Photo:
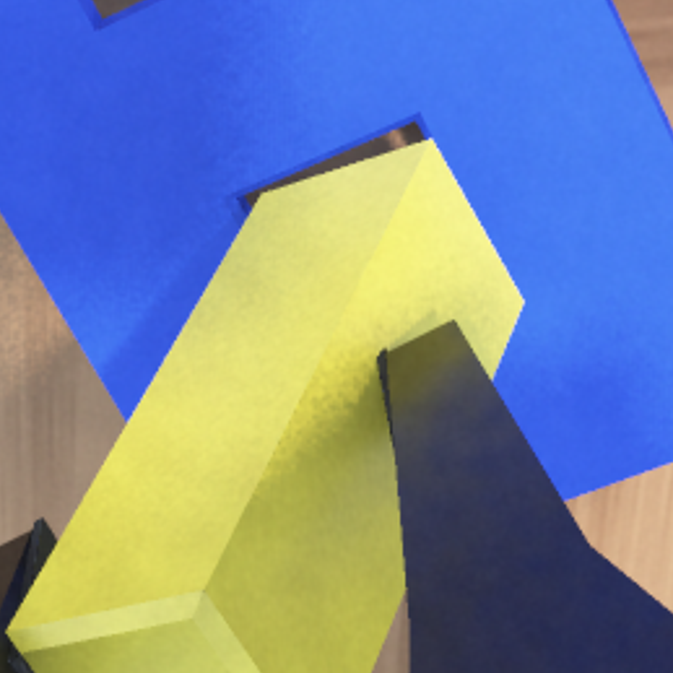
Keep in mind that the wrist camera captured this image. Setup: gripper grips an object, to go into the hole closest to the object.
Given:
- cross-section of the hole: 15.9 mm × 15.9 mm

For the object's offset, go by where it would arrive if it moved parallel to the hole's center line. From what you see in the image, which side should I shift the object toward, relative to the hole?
The left
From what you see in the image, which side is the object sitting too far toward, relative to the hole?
The right
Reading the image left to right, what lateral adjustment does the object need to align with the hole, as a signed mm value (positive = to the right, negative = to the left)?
-2 mm
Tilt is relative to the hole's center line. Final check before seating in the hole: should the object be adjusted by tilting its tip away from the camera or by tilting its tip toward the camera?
It should be adjusted by tilting its tip 13° away from the camera.
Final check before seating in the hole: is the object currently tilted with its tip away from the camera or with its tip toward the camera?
It is tilted with its tip 13° toward the camera.
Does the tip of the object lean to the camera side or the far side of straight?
It leans to the camera side, by 13°.
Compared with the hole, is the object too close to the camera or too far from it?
Too close
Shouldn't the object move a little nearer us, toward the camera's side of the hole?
No
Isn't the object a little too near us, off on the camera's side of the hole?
Yes
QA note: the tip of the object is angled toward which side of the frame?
Right
